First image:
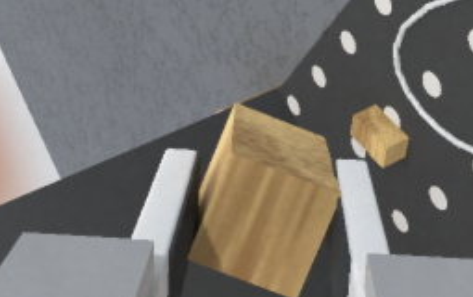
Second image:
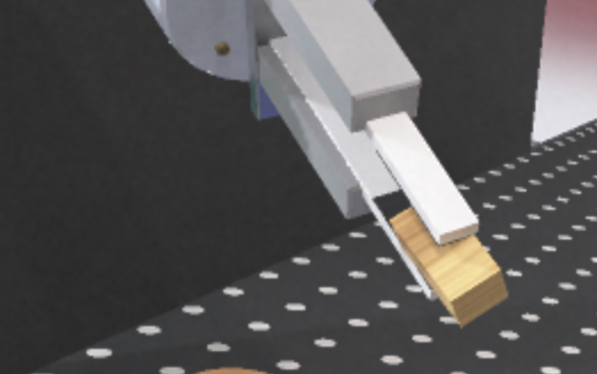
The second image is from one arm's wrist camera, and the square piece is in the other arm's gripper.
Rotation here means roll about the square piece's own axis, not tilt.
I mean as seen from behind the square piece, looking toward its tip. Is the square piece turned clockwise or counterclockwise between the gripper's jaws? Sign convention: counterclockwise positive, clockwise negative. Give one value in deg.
-19
